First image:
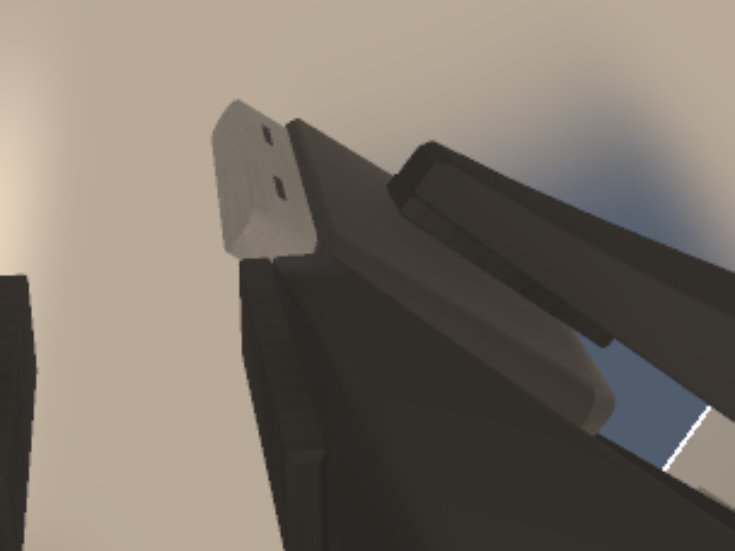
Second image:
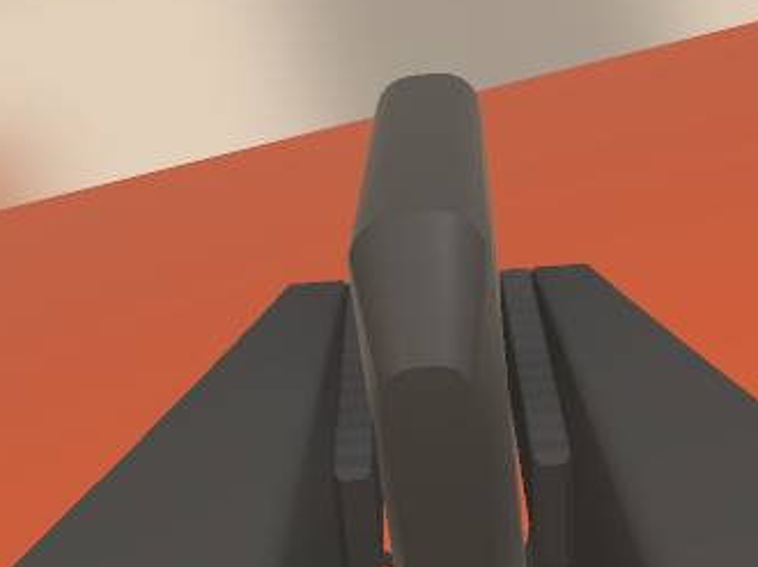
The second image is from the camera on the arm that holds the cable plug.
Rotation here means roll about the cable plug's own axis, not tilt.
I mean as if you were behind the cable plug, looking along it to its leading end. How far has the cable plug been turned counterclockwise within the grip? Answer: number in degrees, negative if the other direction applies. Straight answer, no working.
3
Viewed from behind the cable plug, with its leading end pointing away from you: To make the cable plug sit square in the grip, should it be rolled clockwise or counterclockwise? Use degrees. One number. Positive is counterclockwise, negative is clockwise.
-3
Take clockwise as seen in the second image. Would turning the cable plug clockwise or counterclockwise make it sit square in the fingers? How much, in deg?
clockwise, 3°
